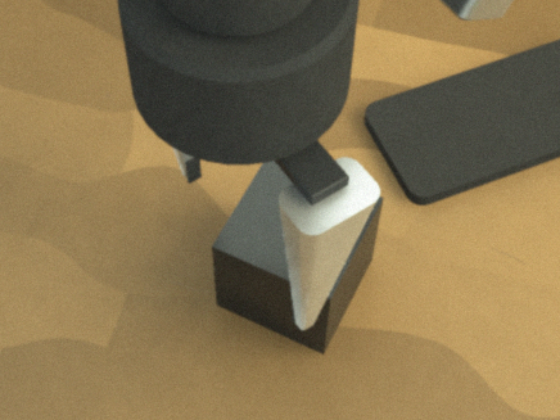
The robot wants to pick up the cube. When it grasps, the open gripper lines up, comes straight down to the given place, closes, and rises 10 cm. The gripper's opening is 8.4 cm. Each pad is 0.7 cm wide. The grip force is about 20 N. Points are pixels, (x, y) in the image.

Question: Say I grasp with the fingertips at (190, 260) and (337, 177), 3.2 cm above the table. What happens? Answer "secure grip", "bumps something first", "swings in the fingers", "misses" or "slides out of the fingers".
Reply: slides out of the fingers
